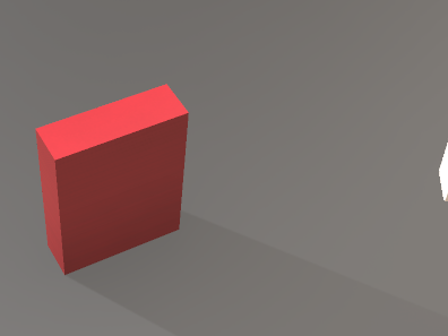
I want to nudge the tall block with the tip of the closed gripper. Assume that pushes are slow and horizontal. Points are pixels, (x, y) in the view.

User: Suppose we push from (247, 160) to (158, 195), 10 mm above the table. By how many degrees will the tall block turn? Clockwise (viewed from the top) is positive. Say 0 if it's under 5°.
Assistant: 0
